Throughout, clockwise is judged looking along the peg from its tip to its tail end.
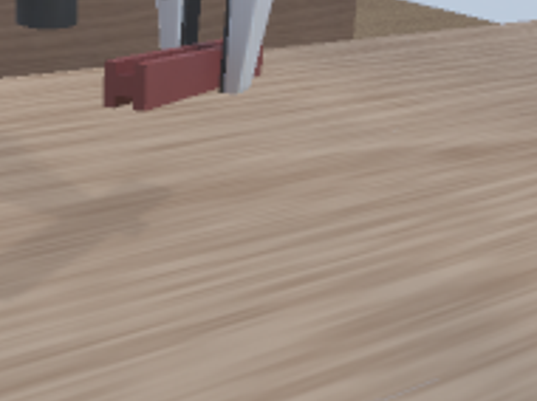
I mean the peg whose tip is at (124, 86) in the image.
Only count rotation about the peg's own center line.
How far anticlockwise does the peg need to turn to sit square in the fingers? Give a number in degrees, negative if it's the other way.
-2.3
